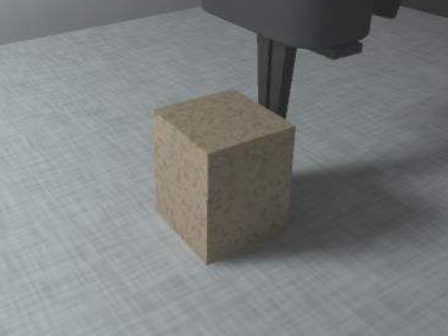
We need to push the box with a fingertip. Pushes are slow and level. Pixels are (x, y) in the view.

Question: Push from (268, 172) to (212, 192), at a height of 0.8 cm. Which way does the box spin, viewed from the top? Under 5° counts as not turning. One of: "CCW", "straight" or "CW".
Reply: CCW
